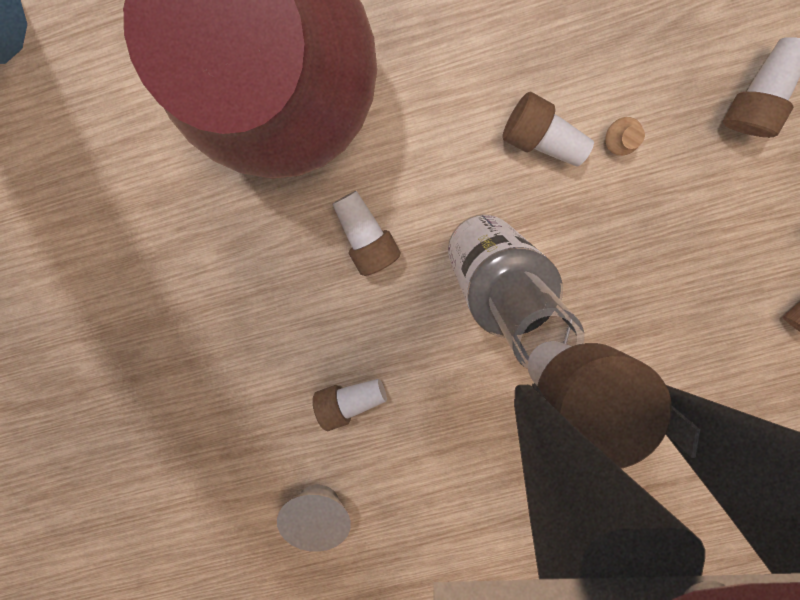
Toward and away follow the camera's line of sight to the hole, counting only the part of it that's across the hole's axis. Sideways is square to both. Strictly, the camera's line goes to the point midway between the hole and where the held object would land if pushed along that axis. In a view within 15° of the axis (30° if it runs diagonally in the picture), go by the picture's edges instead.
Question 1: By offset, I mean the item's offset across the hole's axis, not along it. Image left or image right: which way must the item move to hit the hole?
Image right

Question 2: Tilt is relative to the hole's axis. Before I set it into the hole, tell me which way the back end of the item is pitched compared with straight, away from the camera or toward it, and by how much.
Toward the camera by 11°

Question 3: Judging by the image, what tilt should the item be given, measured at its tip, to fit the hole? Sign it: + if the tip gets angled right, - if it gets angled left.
8°
